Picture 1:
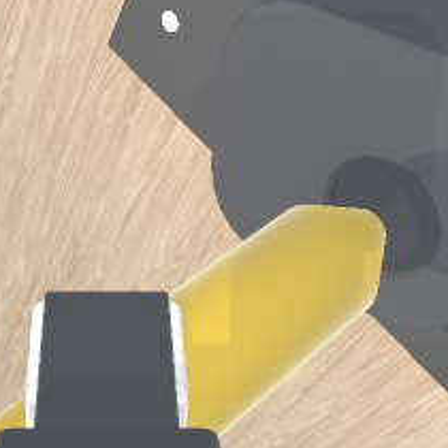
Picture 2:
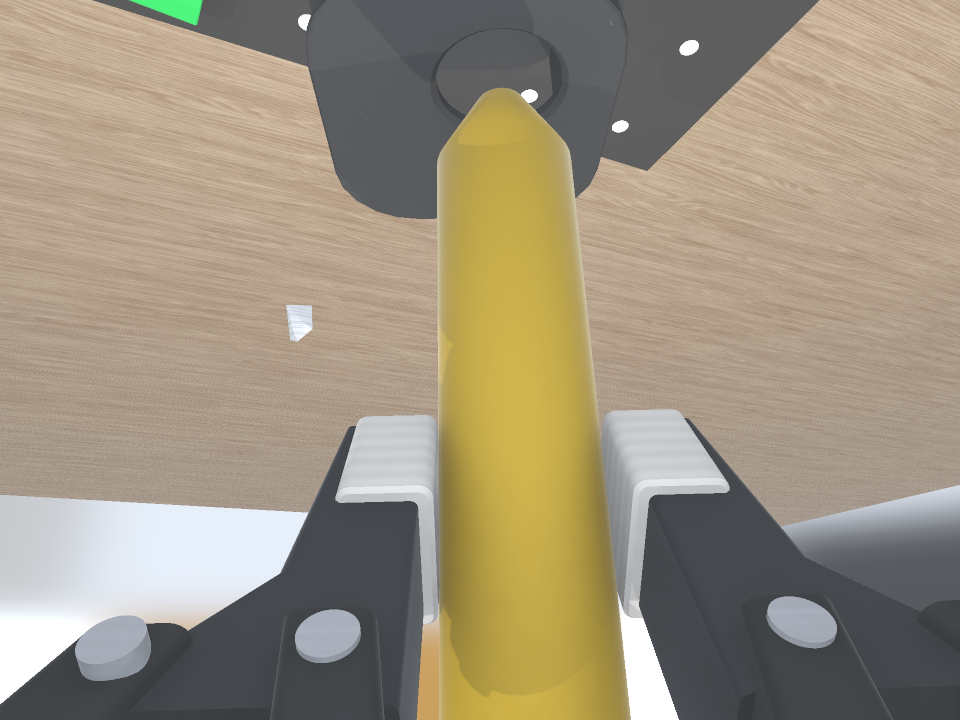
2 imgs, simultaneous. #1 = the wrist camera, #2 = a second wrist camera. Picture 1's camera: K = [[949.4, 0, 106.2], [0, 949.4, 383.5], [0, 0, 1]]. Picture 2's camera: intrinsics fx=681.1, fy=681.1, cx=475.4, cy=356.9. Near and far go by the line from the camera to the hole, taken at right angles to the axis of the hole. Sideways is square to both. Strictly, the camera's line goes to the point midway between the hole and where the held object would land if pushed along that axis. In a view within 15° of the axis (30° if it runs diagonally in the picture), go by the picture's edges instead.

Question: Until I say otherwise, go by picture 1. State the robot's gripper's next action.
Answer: It's lined up and straight, so slide it straight in.
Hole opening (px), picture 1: [378, 219]
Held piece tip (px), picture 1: [364, 230]
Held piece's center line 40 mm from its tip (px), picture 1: [211, 349]
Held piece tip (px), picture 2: [500, 106]
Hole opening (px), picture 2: [499, 86]
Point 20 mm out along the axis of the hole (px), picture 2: [504, 185]
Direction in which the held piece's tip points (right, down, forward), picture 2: [-0.03, -0.91, 0.41]
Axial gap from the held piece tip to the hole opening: 4 mm
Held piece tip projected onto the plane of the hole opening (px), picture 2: [499, 86]
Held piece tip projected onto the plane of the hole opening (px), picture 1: [378, 219]
